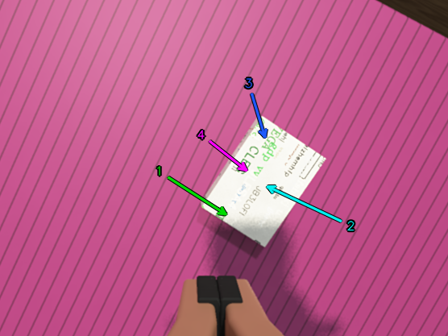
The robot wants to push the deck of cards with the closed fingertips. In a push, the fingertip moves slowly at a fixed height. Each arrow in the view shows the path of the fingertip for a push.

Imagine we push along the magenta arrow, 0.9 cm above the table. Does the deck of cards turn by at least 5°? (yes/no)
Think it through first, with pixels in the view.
The push goes from (210, 141) to (245, 169).
In the view, it goes mostly right.
The center of mass is at (261, 181).
The push's line passes through the center of mass.
Pushing right, through the center of mass, slides it with almost no turn.
Answer: no
